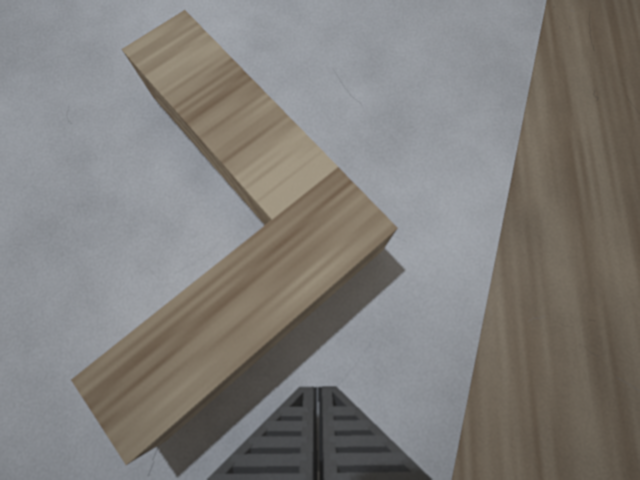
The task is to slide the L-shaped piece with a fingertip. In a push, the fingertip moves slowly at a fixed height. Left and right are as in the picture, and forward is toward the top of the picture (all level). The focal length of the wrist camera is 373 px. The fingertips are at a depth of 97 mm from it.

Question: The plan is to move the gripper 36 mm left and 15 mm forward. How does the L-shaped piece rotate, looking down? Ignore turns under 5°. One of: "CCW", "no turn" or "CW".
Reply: CW
